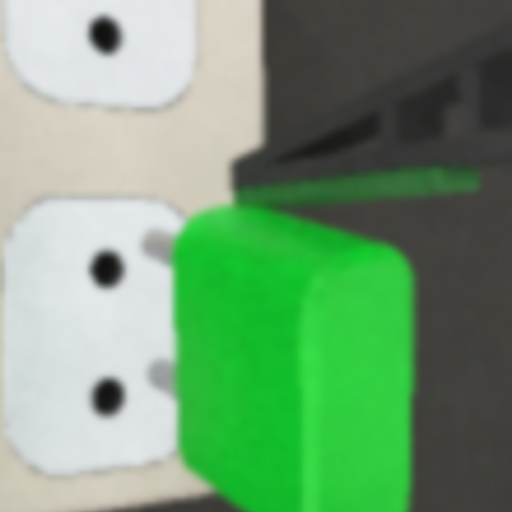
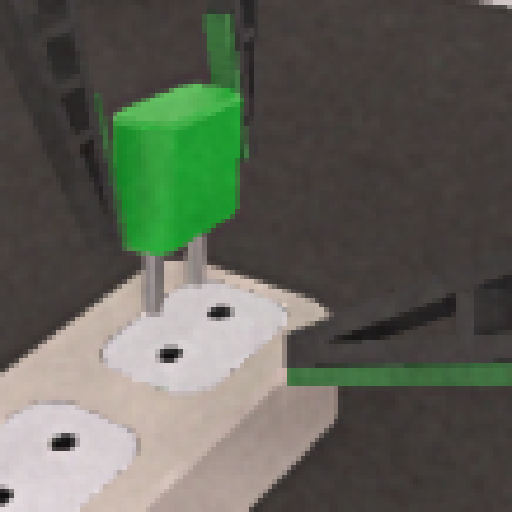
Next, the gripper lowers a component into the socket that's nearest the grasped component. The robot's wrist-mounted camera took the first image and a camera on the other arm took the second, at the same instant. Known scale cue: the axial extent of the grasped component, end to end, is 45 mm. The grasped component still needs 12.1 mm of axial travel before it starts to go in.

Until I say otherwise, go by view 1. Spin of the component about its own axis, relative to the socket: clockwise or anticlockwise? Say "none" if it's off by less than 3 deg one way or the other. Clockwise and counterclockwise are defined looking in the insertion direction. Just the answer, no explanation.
Anticlockwise

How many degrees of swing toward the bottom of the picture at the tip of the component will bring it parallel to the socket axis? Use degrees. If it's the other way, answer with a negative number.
13

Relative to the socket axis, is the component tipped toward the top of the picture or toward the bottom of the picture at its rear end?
Down

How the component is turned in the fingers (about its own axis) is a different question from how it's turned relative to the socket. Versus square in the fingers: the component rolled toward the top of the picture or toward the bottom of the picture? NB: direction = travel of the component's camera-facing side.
Down

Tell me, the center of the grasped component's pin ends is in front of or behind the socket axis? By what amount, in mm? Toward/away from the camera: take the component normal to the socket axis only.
Behind, 0.6 mm

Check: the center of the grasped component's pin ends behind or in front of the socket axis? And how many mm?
Behind, 0.6 mm

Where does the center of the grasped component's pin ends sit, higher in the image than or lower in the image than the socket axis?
Higher

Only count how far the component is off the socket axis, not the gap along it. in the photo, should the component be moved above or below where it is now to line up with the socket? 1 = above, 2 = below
2
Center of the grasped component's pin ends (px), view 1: (155, 307)
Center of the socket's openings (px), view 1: (107, 333)
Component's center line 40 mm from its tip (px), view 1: (337, 398)
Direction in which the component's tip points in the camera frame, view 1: [-0.56, -0.19, 0.81]
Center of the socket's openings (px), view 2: (195, 333)
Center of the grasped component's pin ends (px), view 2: (174, 297)
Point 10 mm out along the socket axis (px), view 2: (190, 297)
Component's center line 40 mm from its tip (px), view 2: (178, 125)
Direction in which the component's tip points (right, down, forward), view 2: [-0.06, 0.90, 0.43]
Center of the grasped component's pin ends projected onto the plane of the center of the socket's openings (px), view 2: (181, 340)
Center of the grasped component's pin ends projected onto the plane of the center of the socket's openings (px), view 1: (113, 305)
